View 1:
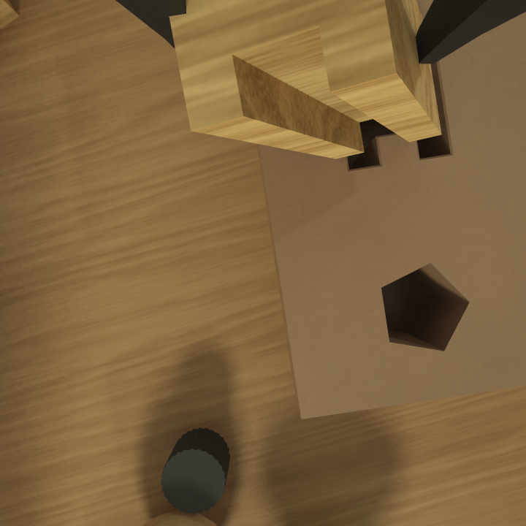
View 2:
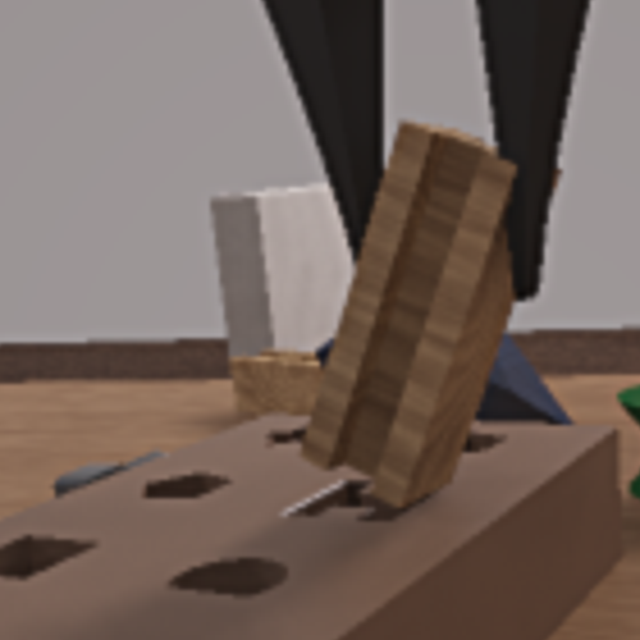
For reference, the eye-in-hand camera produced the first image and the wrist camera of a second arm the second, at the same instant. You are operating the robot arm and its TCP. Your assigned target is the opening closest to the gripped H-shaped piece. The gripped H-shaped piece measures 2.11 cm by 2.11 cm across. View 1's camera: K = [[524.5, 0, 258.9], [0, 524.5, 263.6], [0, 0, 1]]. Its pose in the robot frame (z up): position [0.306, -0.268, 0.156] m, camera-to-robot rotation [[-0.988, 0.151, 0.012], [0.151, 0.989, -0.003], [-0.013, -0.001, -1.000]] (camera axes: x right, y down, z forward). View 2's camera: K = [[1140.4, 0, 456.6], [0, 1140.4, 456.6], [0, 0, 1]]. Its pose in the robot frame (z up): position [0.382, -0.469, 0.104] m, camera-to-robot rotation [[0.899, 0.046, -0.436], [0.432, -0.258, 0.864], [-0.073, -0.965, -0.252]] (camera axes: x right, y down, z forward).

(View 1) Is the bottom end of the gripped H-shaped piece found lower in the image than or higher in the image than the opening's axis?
Higher
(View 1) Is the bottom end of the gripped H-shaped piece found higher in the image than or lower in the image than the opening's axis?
Higher
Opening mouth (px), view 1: (392,110)
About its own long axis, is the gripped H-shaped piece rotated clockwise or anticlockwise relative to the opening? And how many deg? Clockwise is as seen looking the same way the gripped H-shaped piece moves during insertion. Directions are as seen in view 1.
Anticlockwise, 1 deg
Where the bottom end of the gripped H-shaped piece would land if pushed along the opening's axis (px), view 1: (371,104)
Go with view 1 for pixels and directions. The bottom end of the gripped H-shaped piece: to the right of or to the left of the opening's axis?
Left
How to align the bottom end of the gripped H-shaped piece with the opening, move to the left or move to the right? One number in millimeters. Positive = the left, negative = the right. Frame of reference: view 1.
-4
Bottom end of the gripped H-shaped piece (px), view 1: (377,94)
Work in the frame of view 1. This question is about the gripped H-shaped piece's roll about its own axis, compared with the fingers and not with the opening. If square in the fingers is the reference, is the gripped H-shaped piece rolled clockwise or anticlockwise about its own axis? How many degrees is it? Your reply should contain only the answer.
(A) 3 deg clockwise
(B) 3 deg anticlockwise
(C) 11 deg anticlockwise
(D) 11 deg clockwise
C
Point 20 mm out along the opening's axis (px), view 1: (420,76)
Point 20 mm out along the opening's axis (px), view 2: (355,393)
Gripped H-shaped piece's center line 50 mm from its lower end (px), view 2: (464,204)
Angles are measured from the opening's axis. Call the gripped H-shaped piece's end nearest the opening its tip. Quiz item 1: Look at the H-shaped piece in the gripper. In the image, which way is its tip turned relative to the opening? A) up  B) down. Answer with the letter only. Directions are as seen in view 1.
A
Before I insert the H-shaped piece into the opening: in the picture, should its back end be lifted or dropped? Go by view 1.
Lifted
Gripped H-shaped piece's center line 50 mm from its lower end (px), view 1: (298,22)
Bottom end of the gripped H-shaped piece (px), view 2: (377,470)
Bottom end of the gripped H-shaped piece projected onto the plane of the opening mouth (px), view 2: (380,504)
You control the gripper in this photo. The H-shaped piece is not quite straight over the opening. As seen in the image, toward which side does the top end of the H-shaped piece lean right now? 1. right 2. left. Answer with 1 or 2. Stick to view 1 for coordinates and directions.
2
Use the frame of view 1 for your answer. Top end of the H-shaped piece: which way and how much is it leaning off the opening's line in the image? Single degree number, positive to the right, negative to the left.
-22°
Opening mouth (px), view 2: (366,499)
